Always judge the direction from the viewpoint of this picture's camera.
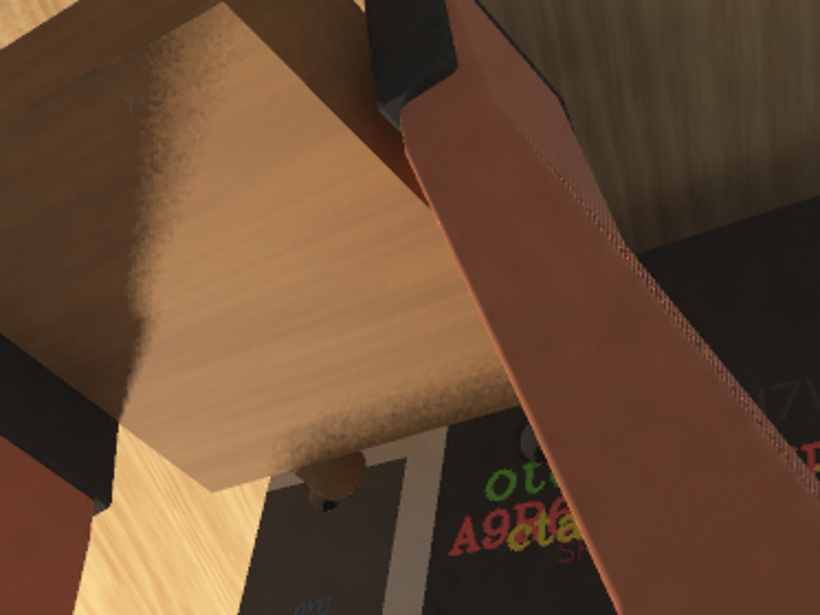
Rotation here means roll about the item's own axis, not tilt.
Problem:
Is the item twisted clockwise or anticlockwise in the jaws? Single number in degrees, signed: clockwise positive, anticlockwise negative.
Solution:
13

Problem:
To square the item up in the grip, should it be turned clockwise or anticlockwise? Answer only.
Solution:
anticlockwise
